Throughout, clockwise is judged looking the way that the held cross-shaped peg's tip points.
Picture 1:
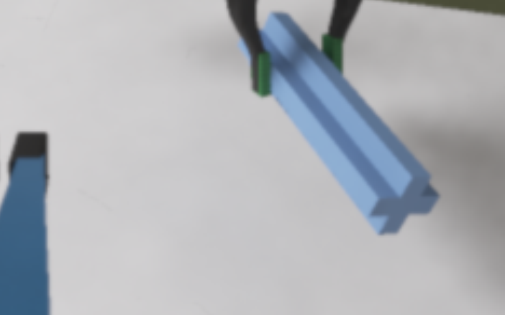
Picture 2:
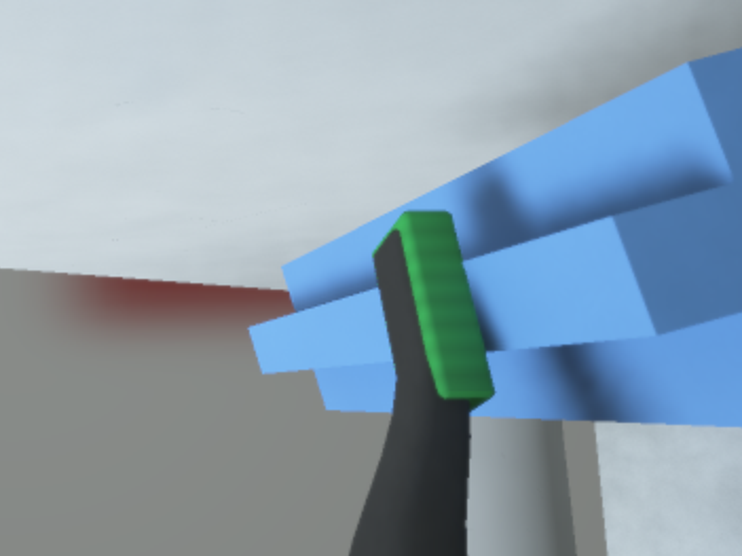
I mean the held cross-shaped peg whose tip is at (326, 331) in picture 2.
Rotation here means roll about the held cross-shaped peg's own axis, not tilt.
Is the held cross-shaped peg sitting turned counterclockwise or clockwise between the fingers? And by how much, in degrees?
counterclockwise, 15°
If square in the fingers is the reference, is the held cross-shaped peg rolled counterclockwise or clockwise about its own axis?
counterclockwise
